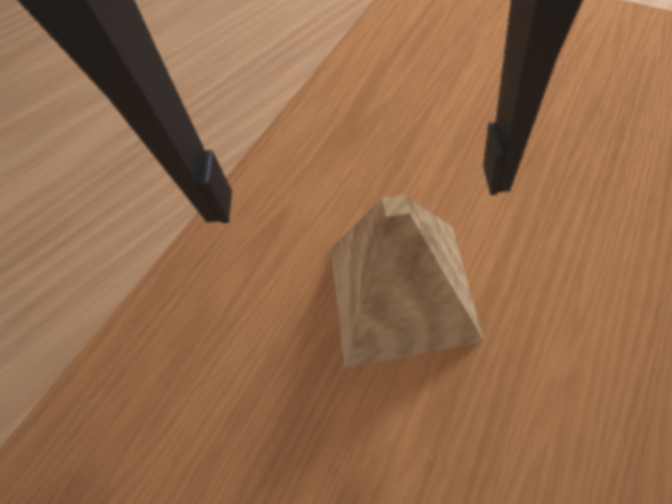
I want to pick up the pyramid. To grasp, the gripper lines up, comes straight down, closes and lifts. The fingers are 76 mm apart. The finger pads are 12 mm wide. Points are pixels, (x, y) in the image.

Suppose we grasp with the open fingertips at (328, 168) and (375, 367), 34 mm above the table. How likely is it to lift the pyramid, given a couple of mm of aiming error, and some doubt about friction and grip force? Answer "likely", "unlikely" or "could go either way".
could go either way
